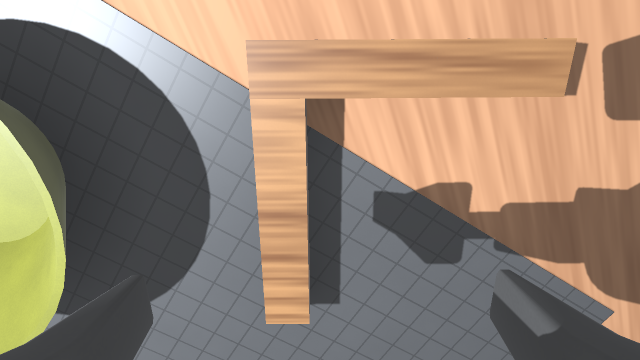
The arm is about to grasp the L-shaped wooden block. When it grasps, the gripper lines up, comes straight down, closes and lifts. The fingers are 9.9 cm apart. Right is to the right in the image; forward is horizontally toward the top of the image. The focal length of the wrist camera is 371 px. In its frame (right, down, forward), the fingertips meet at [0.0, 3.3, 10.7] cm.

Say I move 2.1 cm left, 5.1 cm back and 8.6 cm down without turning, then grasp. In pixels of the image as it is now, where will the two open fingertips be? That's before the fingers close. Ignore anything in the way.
[192, 272] and [371, 270]

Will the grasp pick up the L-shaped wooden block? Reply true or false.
true

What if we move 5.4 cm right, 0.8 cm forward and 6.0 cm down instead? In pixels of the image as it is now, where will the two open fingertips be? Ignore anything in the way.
[330, 193] and [559, 190]
